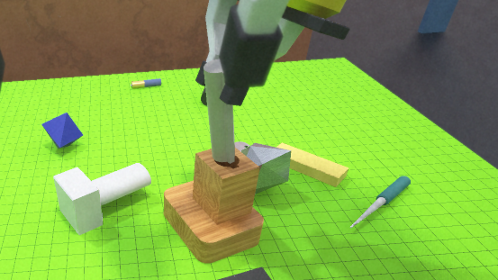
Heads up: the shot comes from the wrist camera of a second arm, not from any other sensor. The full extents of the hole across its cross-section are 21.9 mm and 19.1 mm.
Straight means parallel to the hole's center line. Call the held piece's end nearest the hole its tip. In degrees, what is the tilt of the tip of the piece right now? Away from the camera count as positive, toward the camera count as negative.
+8°
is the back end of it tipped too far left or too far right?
left
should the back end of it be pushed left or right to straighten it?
right
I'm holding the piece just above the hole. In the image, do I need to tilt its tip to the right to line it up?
No
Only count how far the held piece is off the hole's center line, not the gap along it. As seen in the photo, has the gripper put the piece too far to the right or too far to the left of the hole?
It has put it too far to the left.
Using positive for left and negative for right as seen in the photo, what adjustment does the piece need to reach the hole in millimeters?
-3 mm
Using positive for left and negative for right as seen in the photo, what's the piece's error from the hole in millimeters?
+3 mm
